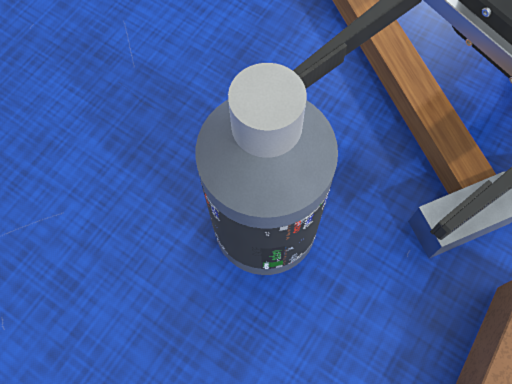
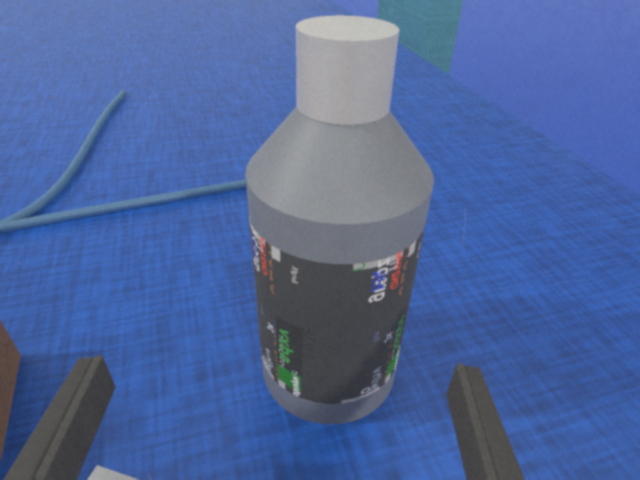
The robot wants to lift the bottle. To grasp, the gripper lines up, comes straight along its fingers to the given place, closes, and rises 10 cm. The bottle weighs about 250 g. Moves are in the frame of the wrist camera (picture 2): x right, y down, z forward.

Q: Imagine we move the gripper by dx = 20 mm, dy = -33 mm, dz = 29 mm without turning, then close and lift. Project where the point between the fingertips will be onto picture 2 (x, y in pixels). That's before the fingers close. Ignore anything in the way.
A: (342, 261)

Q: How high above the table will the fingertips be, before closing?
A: 69 mm

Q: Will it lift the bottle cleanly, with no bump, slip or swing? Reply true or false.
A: true

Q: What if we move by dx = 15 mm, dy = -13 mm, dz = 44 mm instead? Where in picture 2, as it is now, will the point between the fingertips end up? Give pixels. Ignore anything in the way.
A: (328, 308)
